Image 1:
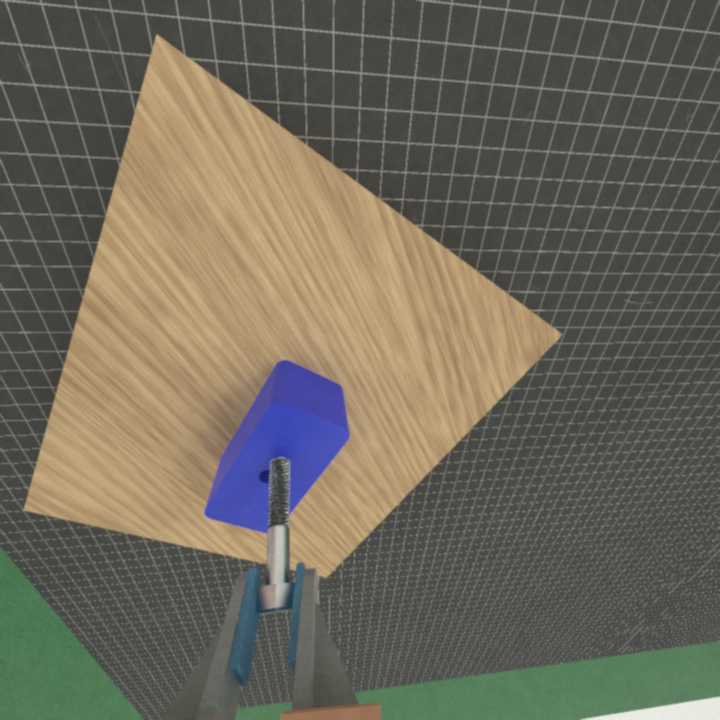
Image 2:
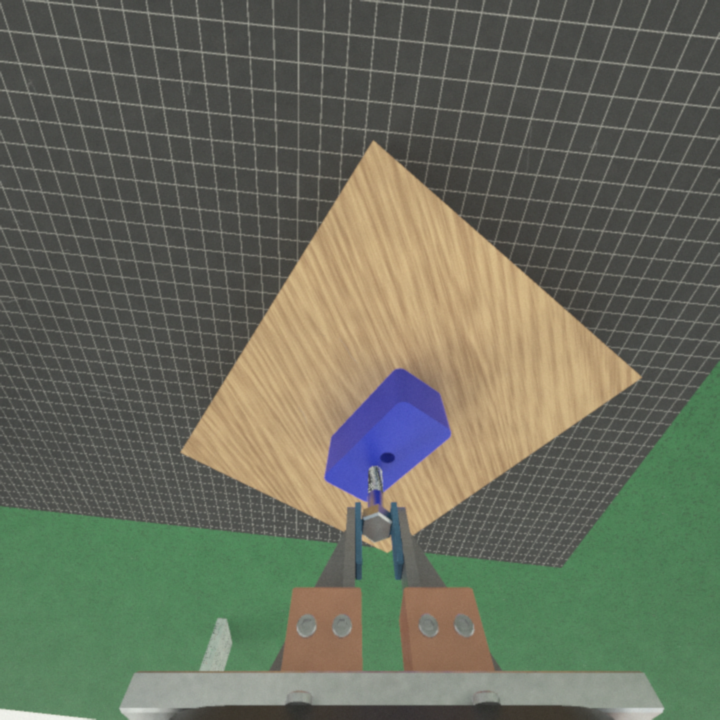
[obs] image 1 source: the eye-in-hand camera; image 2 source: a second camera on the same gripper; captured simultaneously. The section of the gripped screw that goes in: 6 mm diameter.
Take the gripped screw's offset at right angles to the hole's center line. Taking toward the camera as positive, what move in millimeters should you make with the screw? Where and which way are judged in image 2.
7.2 mm
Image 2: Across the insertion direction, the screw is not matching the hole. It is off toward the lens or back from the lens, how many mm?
Back from the lens, 7.2 mm.
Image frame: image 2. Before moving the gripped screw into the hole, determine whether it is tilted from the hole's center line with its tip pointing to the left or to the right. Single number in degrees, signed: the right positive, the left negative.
-1
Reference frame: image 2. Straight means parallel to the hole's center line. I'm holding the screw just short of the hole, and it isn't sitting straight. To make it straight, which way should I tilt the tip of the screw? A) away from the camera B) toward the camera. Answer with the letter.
B
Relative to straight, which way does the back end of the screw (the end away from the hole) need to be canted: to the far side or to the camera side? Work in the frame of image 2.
Far side
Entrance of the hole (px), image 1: (268, 476)
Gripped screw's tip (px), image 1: (280, 460)
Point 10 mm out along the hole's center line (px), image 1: (264, 503)
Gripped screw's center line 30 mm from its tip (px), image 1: (278, 574)
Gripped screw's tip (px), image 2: (375, 472)
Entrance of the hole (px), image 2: (387, 457)
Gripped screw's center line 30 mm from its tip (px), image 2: (376, 514)
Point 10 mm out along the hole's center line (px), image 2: (388, 477)
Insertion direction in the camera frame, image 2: [0.06, -0.51, 0.86]
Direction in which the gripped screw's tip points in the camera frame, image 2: [0.05, -0.16, 0.99]
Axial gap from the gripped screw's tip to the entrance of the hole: 1.1 mm
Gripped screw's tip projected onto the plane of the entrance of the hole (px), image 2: (375, 469)
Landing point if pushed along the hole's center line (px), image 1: (280, 458)
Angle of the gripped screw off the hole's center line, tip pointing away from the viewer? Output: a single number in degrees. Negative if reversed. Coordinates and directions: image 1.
-21
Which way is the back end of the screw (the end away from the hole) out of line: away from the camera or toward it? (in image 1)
Away from the camera
